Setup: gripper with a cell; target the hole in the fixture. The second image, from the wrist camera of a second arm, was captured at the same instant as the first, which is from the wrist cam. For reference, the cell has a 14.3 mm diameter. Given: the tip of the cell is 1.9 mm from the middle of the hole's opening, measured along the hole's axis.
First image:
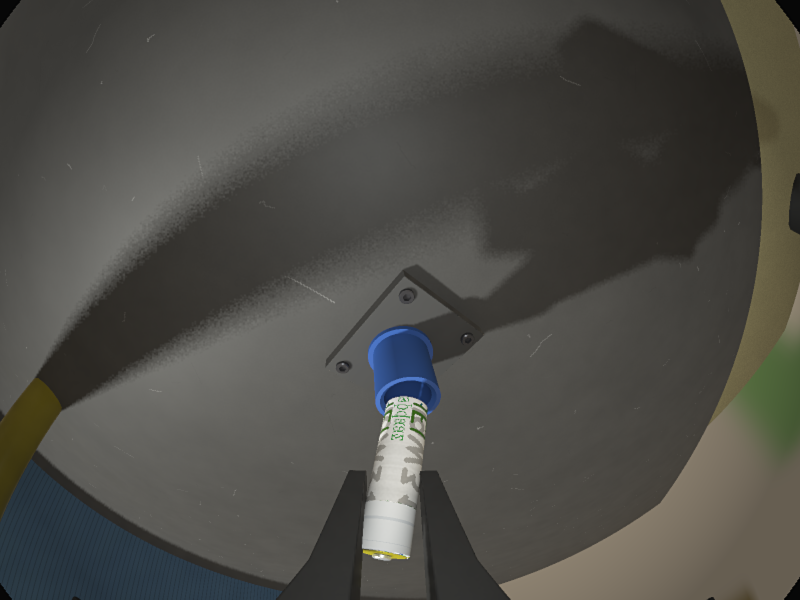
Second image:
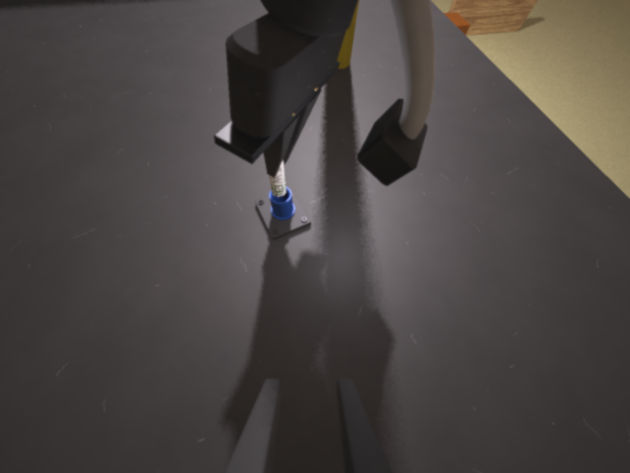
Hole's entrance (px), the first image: (408, 400)
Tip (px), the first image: (407, 408)
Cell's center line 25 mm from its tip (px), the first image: (396, 474)
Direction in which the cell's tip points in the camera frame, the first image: [0.14, -0.58, 0.80]
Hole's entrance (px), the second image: (280, 194)
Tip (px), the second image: (278, 192)
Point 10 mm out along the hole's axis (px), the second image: (279, 188)
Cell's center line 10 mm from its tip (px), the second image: (277, 183)
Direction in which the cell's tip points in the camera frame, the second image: [-0.01, 0.67, 0.74]
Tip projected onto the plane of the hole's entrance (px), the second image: (279, 193)
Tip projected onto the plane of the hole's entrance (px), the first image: (406, 404)

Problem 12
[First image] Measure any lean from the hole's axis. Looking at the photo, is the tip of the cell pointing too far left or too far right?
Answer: It's pointing too far right.

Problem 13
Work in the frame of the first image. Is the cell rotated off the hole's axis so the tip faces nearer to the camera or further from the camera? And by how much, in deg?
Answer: 5° nearer
